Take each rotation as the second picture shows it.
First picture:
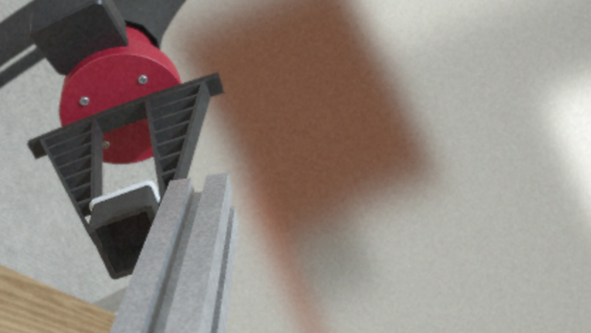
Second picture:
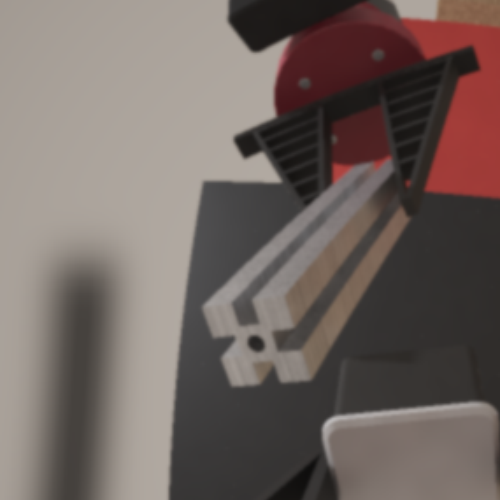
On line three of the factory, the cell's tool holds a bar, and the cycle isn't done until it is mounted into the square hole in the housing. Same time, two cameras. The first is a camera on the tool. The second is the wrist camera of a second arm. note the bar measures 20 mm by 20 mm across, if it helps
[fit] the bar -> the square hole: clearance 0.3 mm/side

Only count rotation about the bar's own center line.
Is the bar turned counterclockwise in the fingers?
no
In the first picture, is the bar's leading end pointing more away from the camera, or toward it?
away
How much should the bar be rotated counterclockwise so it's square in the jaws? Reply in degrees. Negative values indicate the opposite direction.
+9
